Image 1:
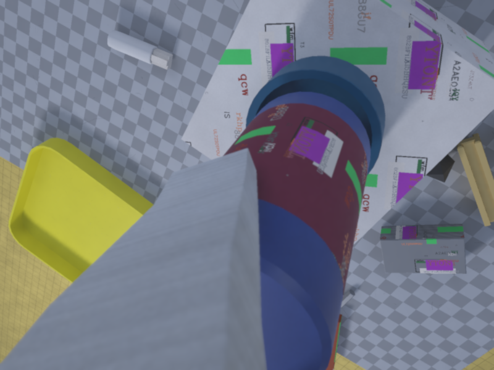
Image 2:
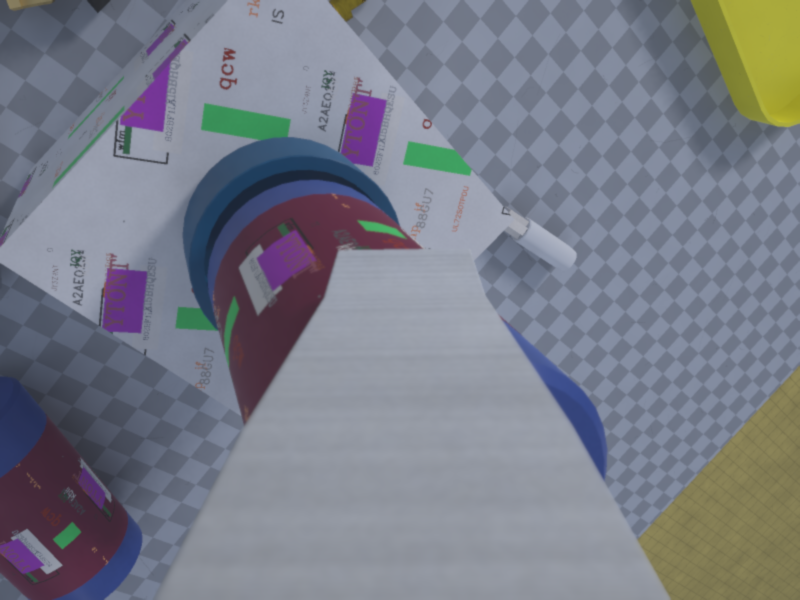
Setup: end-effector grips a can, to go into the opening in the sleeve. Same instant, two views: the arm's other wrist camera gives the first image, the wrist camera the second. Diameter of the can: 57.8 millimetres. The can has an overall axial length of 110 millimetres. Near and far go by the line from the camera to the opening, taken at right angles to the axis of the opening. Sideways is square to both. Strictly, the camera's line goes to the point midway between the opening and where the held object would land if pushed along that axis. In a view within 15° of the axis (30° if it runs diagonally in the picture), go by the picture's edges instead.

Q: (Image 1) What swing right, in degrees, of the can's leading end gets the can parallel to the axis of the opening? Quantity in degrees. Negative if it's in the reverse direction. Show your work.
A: Leading end at (307, 149)
50 mm back along its center line: (279, 207)
If it were straight, that would be at (279, 205)
The difference has a component of 1.4 px right
At about 2.66 px/mm, that's 1.4 / 2.66 = 0.5 mm
Its back end leans asin(0.5 / 50) = 1° that way, so its leading end points left
Answer: 1
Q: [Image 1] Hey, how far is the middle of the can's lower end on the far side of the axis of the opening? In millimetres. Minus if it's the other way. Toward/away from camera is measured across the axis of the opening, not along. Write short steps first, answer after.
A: Image 1: leading end at (307, 149), opening at (310, 137)
Image 2: leading end at (306, 273), opening at (301, 262)
Let g be the gap along the axis, d the offset away from image 1's camera, and s the offset to the right in image 1
s ≈ 1.5 mm
In image 1 it looks 5.4 mm out along the axis: 0.44 g + 0.9 d - 0.01 s = 5.4
In image 2 it looks 3.5 mm out along the axis: 0.42 g - 0.39 d - 0.82 s = 3.5
Solving: g = 11.6 mm, d = 0.4 mm
Answer: 0.4
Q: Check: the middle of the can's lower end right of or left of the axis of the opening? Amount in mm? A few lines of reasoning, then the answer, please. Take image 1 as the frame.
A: Leading end at (307, 149), opening at (310, 137)
Gap along the axis ≈ 11.5 mm
Pushed straight in, it lands at (312, 139)
Its miss has a component of 3.1 px right
Scale that way ≈ 2.03 px/mm
Offset = 3.1 / 2.03 = 1.5 mm
Answer: Right, 1.5 mm
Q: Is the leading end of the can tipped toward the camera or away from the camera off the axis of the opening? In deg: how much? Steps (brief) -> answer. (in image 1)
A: If it were straight, the can would be seen about 28° from end-on
It's seen about 29° from end-on
Its back end leans 29 - 28 = 1° away from the camera, so its leading end points toward the camera
Answer: Toward, 1 degree
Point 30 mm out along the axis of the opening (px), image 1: (295, 165)
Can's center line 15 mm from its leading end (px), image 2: (319, 293)
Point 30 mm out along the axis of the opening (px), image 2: (325, 302)
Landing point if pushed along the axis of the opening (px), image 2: (298, 259)
